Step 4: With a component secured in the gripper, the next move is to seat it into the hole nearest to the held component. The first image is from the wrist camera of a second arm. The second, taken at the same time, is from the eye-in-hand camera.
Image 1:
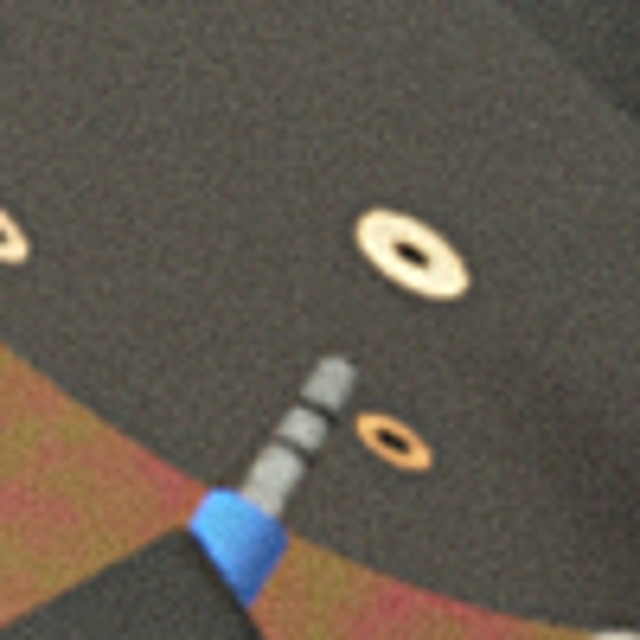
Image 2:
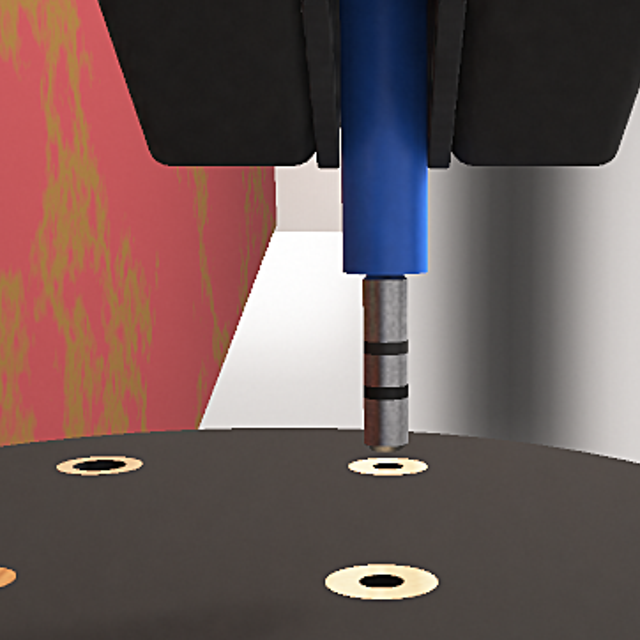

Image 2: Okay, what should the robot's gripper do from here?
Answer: It's lined up and straight, so push it straight in.
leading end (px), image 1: (345, 366)
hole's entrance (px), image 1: (411, 254)
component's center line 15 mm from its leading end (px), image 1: (242, 532)
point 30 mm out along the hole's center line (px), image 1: (208, 576)
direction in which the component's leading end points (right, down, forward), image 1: [0.48, -0.71, 0.52]
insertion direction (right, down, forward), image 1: [0.49, -0.70, 0.52]
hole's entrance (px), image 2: (381, 581)
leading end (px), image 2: (386, 448)
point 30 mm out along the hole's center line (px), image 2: (381, 207)
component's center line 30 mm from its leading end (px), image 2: (383, 60)
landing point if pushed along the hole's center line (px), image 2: (386, 583)
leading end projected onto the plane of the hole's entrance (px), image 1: (416, 254)
